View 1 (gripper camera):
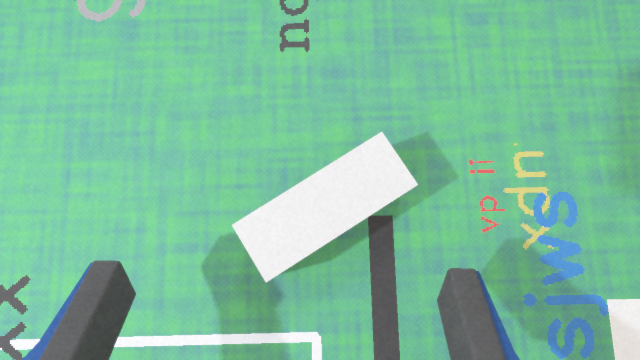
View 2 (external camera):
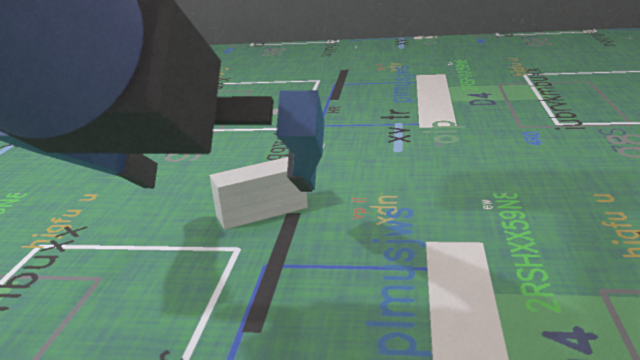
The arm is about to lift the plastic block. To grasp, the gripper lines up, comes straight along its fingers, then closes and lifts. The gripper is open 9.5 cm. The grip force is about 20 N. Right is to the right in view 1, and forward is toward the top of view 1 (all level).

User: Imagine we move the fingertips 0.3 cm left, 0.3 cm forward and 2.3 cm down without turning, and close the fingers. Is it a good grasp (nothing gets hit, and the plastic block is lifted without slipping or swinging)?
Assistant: No.
